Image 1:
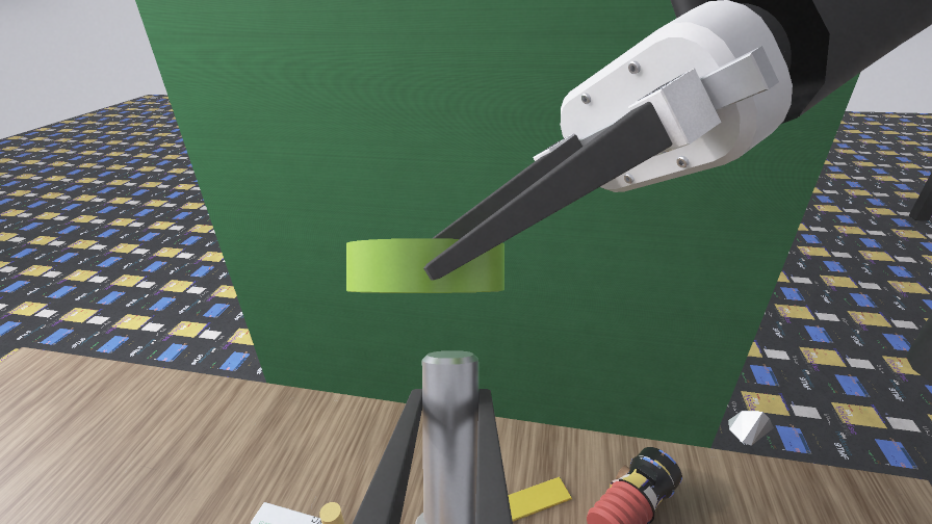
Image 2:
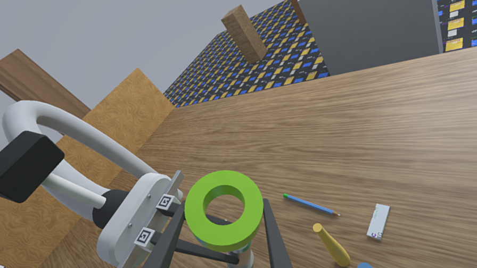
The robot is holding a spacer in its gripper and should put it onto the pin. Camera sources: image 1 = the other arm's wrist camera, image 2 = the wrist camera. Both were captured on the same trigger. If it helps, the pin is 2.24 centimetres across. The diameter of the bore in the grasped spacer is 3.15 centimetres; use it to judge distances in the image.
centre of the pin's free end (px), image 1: (450, 354)
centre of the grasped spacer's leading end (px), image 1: (426, 290)
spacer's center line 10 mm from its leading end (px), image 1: (426, 263)
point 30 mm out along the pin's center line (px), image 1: (449, 278)
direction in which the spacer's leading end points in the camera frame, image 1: [0.00, 1.00, -0.02]
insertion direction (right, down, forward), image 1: [0.01, 1.00, -0.02]
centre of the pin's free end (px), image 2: (238, 238)
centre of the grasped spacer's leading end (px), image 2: (225, 213)
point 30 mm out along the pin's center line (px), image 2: (237, 225)
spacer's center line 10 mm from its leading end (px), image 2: (224, 207)
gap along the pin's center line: 25.8 mm
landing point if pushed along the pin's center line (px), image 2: (227, 224)
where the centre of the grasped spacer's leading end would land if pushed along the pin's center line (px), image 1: (427, 360)
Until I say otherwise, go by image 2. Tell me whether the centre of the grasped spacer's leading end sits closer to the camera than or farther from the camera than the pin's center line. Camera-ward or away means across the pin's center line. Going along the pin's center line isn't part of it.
farther
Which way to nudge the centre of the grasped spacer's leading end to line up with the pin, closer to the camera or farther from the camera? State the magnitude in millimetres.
12.8 mm closer
